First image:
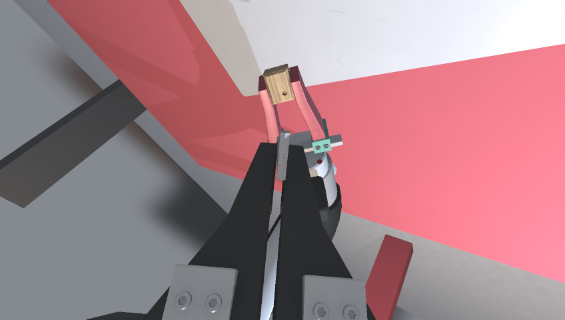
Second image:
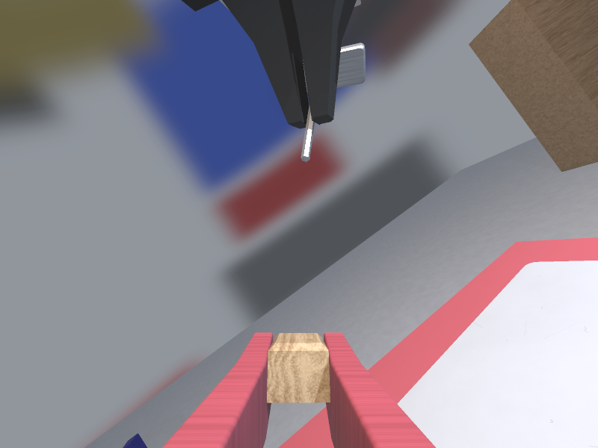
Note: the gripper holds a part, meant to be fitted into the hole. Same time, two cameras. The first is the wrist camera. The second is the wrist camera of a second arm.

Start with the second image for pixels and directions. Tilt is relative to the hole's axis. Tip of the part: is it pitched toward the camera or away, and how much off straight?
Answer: Toward, 11°
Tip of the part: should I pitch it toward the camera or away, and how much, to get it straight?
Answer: Away, 11°
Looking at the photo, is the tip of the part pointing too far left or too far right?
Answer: It's pointing too far left.
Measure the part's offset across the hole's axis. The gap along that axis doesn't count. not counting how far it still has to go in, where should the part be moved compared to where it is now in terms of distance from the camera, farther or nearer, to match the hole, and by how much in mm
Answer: farther, 1.7 mm
